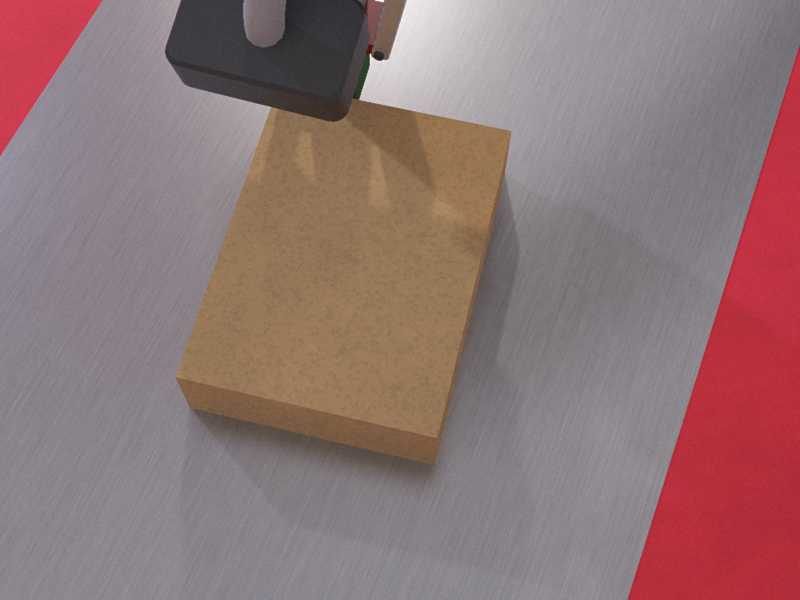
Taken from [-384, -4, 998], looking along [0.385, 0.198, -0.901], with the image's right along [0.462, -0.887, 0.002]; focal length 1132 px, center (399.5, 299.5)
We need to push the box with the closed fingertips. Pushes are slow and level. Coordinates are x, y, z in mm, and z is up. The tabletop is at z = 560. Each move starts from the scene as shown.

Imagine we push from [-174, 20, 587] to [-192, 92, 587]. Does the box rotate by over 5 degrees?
No.

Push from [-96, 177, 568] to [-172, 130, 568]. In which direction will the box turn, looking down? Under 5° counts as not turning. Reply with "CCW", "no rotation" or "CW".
no rotation

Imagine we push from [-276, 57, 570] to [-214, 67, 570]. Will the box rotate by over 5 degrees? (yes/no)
yes

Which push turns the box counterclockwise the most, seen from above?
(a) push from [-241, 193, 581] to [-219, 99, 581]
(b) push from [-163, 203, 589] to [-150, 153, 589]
(a)

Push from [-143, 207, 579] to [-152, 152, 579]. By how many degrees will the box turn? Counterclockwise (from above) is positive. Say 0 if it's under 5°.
-17

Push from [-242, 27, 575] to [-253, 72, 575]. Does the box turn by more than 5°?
Yes

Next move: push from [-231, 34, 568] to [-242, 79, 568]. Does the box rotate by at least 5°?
Yes

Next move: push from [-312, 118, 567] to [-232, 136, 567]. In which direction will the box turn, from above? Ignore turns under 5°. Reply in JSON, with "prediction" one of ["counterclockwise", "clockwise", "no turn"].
{"prediction": "clockwise"}

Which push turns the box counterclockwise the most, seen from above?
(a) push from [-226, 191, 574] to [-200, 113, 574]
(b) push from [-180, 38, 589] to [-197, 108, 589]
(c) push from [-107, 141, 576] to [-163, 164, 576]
(c)
